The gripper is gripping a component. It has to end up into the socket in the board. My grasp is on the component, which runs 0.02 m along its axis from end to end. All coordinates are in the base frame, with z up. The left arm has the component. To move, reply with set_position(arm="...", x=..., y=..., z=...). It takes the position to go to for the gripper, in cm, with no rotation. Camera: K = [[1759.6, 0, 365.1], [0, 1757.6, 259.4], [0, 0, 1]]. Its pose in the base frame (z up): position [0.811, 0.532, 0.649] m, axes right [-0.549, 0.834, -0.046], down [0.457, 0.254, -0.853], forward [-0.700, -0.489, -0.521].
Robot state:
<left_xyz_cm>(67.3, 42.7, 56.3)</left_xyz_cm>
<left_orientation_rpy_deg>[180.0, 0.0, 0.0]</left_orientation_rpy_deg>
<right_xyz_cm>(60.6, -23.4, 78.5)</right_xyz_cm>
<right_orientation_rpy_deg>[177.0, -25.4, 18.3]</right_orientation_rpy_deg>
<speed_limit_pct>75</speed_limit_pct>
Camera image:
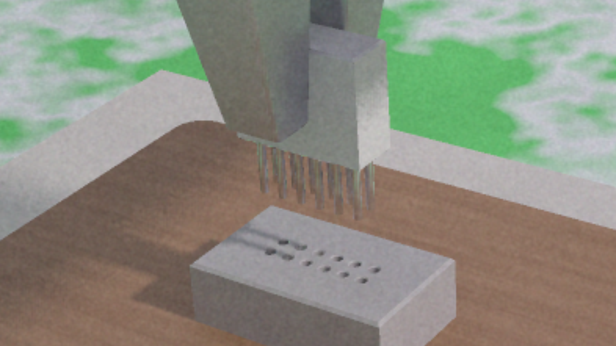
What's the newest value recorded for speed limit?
75%
